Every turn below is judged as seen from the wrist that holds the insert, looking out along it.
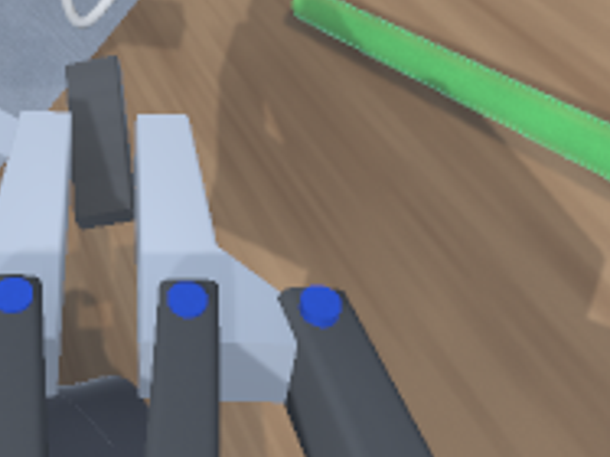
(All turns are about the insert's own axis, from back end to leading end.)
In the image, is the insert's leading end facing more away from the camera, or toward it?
Away
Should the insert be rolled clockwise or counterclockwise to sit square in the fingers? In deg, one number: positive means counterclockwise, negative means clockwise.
-14
